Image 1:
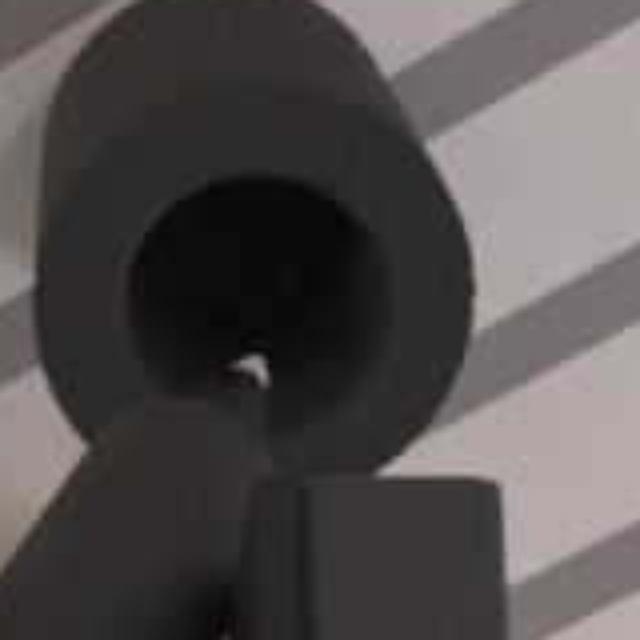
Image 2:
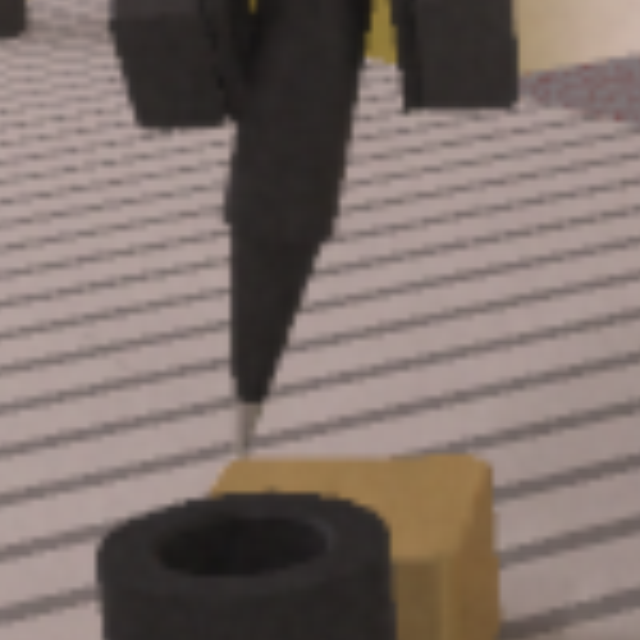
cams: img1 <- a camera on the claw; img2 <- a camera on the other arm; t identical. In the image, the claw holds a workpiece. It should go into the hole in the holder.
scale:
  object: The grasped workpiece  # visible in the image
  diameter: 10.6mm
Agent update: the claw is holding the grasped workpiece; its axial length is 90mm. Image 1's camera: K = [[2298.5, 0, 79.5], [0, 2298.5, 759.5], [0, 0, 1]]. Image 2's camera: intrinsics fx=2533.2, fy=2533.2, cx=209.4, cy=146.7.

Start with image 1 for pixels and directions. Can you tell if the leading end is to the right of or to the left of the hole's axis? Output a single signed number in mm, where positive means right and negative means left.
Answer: -0.6
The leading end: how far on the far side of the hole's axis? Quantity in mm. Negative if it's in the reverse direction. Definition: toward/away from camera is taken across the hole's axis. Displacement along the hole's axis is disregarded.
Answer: 0.8
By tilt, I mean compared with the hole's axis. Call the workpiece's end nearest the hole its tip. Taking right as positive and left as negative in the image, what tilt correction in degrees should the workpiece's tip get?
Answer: -13°
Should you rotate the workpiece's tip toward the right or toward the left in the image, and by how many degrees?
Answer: Toward the left, 13°
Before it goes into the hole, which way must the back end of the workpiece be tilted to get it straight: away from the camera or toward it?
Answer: The back end must be tilted 4° away from the camera.
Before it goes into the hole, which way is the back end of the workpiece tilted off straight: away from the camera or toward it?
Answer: The back end is tilted 4° toward the camera.
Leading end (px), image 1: (255, 364)
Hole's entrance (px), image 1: (253, 308)
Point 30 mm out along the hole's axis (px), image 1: (292, 478)
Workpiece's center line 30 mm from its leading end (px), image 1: (148, 550)
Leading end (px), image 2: (239, 454)
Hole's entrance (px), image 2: (242, 541)
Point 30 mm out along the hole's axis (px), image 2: (214, 233)
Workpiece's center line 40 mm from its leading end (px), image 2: (308, 42)
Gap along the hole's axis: 8.3 mm
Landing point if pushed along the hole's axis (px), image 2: (247, 537)
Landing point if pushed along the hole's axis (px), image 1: (247, 322)
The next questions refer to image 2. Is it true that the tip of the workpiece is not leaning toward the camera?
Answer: Yes
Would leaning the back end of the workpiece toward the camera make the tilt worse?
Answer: Yes
